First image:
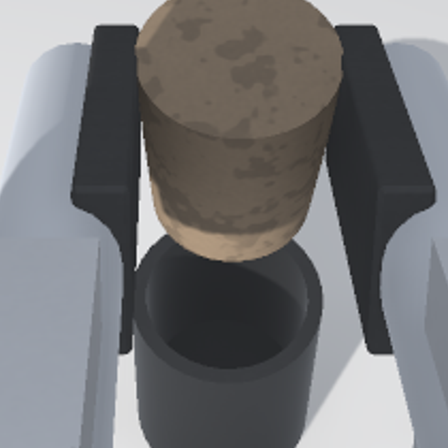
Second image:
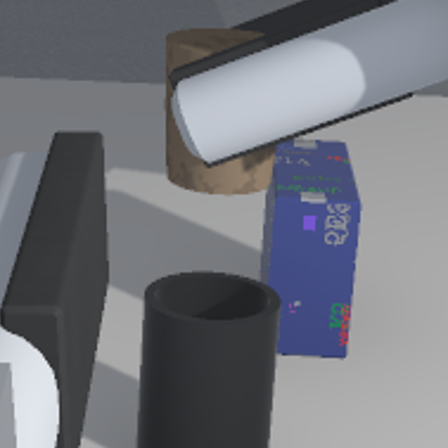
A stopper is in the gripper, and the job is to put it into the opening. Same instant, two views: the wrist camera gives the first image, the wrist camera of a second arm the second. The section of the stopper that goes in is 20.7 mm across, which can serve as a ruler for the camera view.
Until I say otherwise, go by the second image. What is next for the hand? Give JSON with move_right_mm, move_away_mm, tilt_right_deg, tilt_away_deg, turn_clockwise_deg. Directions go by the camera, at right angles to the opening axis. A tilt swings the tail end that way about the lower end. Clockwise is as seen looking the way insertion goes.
{"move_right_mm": 0.3, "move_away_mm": -0.1, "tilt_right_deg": 0, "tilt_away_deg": 0, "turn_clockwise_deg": 0}
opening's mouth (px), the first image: [226, 295]
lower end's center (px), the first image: [231, 193]
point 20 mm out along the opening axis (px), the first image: [230, 210]
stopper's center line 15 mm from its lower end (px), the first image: [235, 116]
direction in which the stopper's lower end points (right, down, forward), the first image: [0.00, 0.64, 0.77]
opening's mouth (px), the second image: [212, 296]
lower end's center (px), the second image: [218, 178]
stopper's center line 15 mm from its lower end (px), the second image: [224, 98]
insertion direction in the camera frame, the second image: [-0.07, 0.95, 0.31]
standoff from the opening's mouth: 23 mm
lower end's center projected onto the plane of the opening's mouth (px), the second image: [210, 296]
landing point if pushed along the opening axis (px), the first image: [226, 293]
